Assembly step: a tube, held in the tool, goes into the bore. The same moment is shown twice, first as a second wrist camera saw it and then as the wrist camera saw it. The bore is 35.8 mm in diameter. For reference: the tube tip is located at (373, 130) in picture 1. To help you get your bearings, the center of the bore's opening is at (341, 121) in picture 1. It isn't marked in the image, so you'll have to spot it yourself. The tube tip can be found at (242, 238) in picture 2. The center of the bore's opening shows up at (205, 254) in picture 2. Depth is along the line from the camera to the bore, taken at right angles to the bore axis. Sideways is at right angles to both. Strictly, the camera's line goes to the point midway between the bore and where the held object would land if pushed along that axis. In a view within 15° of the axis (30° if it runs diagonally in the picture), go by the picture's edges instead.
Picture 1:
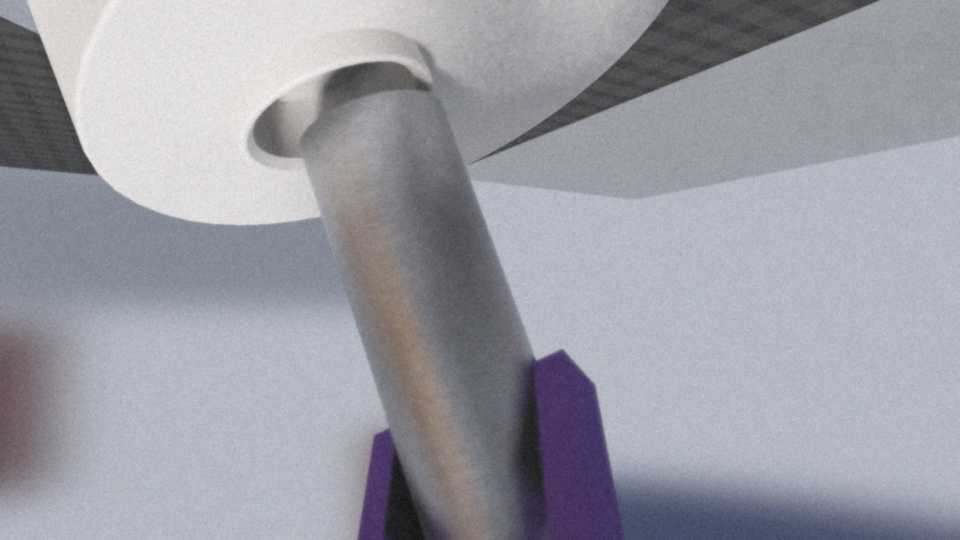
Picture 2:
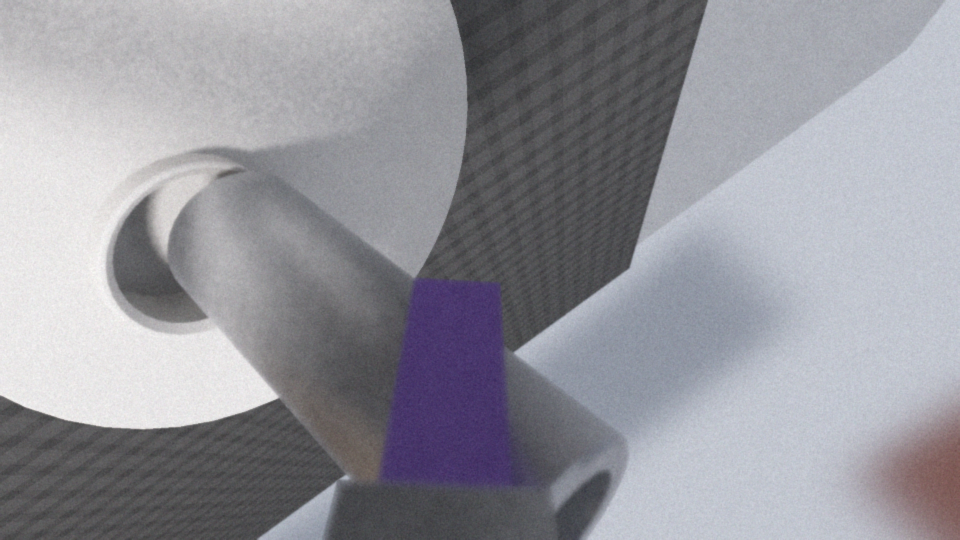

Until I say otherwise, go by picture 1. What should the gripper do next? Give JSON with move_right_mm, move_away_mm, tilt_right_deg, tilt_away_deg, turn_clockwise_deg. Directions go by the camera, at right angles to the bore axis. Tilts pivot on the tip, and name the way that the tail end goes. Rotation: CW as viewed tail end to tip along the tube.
{"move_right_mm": -5.3, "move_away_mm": -6.4, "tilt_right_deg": 5, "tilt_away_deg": 0, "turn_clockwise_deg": 0}
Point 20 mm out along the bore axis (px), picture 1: (379, 205)
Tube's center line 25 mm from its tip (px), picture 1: (409, 234)
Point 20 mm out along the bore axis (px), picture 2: (251, 290)
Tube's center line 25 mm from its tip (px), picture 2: (300, 292)
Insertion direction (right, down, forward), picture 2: [-0.73, -0.38, 0.56]
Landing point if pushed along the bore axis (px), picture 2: (238, 236)
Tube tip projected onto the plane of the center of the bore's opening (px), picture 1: (370, 123)
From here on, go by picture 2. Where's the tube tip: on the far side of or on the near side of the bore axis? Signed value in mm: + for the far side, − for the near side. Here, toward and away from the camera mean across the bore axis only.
3
